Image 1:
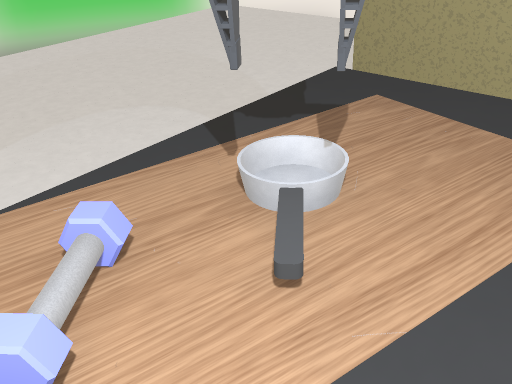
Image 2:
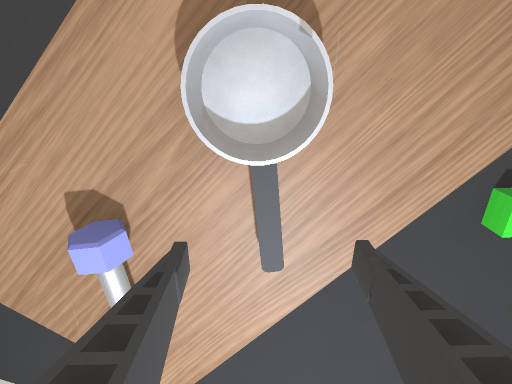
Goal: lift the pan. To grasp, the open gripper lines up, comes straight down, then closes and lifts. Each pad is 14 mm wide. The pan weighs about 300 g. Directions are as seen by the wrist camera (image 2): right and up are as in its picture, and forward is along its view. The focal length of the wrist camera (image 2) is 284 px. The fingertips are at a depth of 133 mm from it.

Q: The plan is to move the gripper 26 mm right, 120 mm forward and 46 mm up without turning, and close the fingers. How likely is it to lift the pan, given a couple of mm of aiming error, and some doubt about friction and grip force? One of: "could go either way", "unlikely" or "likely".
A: could go either way
